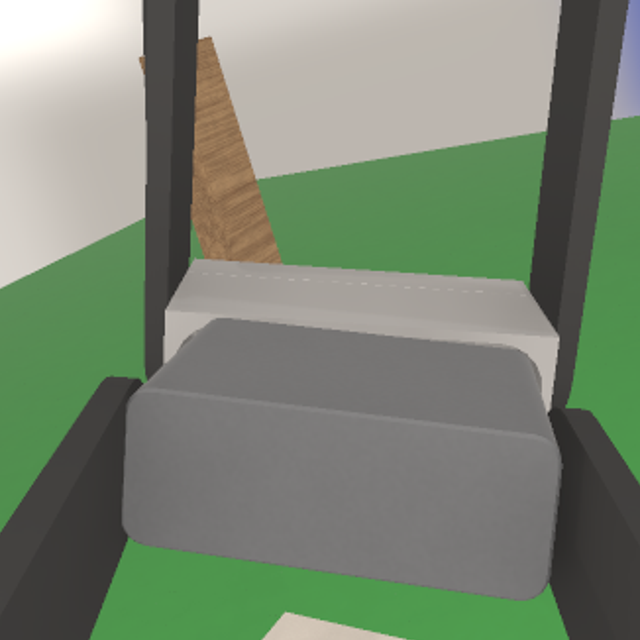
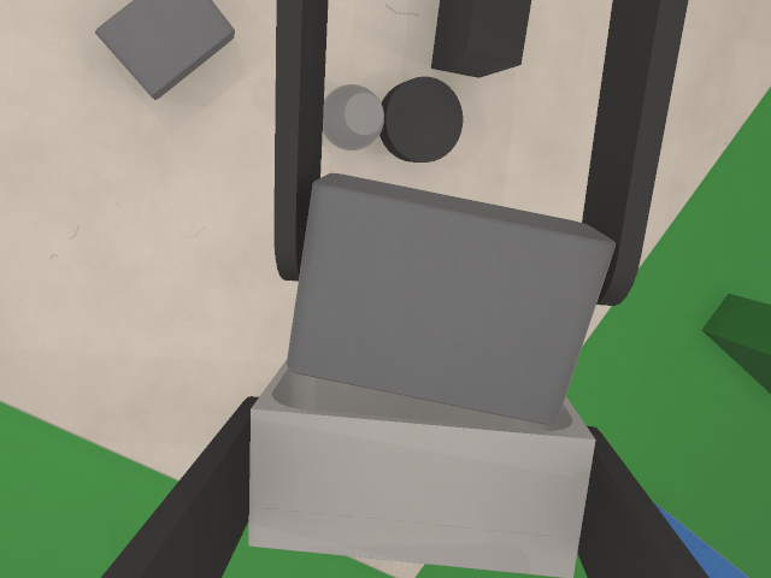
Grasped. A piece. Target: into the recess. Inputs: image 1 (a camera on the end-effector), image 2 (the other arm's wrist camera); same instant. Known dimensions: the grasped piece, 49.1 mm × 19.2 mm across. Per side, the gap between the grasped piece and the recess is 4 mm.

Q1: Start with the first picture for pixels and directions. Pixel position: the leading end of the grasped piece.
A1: [359, 394]

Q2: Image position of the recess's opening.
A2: [354, 415]

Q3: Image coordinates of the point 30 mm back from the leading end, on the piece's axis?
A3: [334, 482]

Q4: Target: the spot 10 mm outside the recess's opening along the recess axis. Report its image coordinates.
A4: [355, 447]

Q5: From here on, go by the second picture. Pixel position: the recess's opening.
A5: [420, 390]

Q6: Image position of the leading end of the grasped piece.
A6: [421, 375]

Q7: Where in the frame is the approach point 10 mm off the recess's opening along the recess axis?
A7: [424, 343]

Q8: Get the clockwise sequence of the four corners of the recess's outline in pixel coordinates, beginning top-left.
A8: [296, 356], [546, 377], [582, 434], [262, 405]

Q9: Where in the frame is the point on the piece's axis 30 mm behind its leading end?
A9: [457, 221]

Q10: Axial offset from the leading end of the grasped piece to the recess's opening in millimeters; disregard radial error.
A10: 6 mm

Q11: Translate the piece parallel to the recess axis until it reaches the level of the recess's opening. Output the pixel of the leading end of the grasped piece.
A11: [419, 402]

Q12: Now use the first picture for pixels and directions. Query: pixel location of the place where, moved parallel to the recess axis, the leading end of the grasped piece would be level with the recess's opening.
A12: [359, 378]

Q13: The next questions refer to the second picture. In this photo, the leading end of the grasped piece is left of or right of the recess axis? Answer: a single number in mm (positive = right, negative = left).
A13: 0

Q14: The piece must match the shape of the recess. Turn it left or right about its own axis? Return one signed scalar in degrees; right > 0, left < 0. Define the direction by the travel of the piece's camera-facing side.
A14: 0

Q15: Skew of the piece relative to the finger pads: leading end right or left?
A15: left

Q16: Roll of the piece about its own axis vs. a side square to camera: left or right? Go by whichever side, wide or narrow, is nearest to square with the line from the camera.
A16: right

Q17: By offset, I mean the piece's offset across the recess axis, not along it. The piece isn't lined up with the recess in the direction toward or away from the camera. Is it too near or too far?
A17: Too near

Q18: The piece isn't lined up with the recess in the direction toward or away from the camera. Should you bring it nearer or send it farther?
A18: Farther

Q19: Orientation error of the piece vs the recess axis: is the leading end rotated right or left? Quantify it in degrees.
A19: left, 7°

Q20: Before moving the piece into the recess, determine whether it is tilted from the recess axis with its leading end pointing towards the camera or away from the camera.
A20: away

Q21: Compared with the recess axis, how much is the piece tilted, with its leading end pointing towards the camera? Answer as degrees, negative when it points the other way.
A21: -5

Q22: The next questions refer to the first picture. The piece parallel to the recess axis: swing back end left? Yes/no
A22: no

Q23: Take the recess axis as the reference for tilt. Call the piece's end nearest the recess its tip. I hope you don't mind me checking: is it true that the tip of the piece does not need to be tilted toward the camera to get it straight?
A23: No

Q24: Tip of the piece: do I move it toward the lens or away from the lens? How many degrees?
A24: Toward the lens, 6°

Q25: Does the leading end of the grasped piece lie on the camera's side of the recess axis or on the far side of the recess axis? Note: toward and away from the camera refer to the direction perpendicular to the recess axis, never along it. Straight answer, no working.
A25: camera's side
